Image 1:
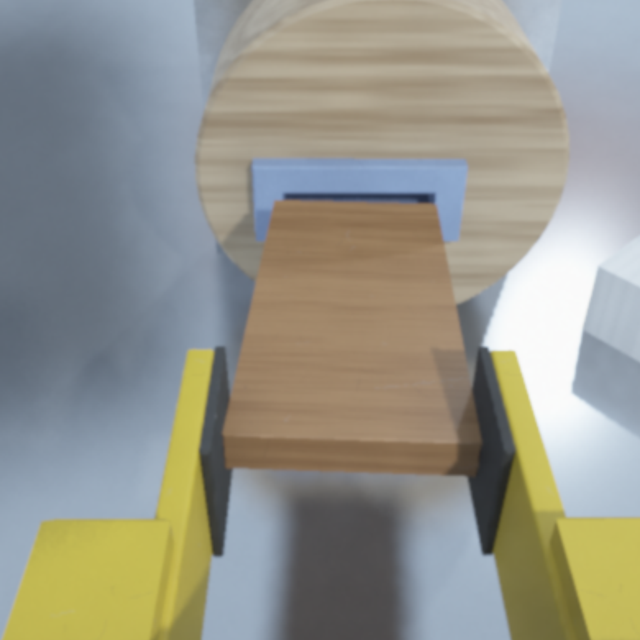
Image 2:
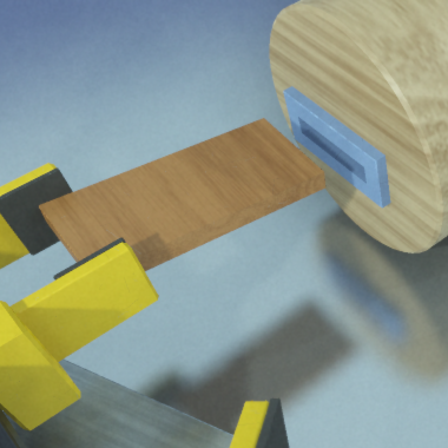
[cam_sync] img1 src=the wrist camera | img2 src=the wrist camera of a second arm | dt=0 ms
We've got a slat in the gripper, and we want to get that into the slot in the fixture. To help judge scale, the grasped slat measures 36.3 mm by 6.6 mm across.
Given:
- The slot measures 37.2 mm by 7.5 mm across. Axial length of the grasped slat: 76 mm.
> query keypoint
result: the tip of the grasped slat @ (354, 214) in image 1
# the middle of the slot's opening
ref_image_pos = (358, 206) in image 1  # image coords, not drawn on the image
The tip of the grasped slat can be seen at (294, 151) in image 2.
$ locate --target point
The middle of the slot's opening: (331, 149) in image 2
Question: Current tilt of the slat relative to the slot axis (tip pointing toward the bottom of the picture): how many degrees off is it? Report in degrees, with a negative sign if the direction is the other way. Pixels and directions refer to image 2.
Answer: 6.0
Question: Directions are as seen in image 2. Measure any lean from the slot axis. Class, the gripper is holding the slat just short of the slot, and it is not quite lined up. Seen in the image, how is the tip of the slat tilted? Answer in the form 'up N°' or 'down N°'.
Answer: down 6.0°
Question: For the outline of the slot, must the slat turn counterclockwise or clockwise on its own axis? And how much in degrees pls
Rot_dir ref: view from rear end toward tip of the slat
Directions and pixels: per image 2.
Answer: 0.0 degrees
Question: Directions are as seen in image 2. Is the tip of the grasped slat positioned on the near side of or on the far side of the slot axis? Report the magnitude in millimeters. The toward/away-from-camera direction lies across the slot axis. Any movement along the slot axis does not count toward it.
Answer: Near side, 2.9 mm
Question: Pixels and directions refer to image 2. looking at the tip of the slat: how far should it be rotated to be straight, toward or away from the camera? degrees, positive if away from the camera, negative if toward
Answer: -1.8°
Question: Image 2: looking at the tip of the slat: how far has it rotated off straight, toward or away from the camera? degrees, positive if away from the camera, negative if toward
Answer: +1.8°
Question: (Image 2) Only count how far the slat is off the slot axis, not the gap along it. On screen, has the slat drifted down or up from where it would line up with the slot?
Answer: Up
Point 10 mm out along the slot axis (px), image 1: (360, 228)
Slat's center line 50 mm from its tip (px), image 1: (352, 346)
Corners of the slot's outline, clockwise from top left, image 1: (282, 192), (436, 192), (433, 219), (282, 218)
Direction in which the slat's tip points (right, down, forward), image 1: [0.04, -0.50, 0.86]
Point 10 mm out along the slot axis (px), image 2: (308, 162)
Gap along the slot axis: 13.4 mm
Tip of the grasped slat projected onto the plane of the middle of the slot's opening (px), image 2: (326, 133)
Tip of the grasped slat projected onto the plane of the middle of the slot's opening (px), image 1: (352, 184)
